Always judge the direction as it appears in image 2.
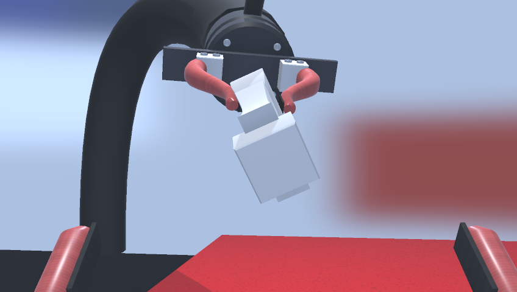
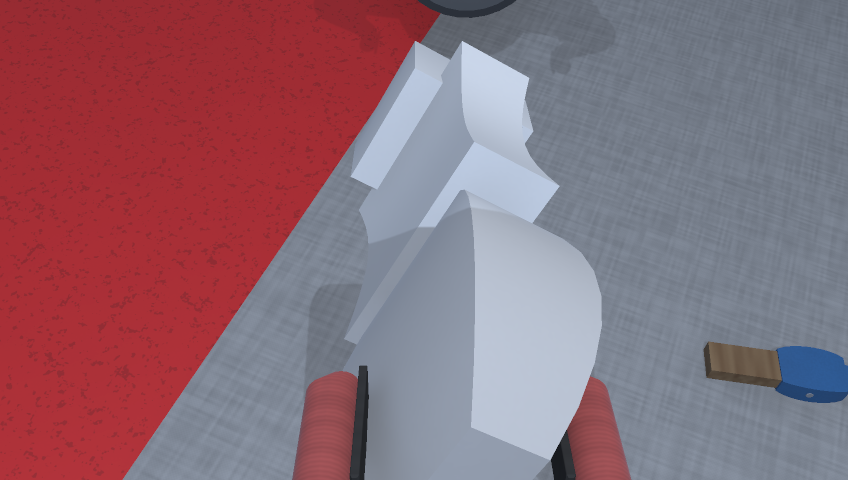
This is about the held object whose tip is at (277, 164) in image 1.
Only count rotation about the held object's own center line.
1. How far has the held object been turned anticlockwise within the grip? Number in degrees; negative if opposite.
-29
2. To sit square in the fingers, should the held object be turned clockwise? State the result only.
No
